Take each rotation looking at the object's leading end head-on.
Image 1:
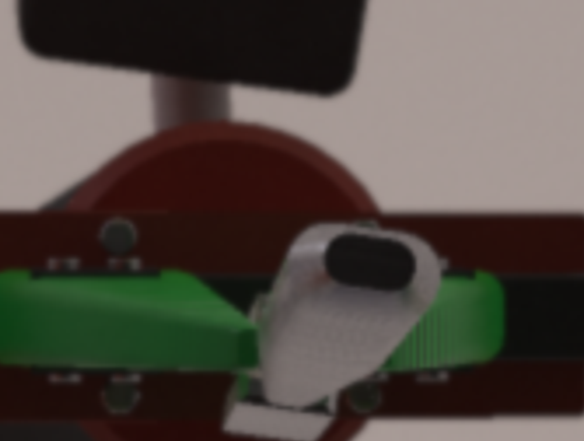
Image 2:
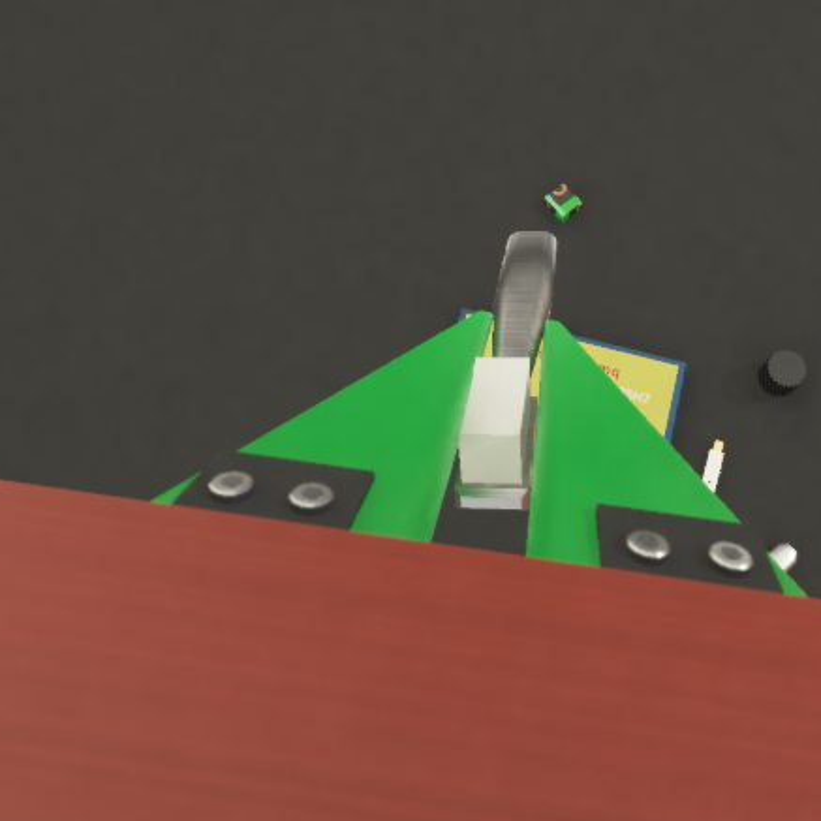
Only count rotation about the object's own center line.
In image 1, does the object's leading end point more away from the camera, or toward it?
Toward

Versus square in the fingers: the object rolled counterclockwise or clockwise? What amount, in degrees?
Clockwise, 8°

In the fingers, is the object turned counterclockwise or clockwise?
Clockwise
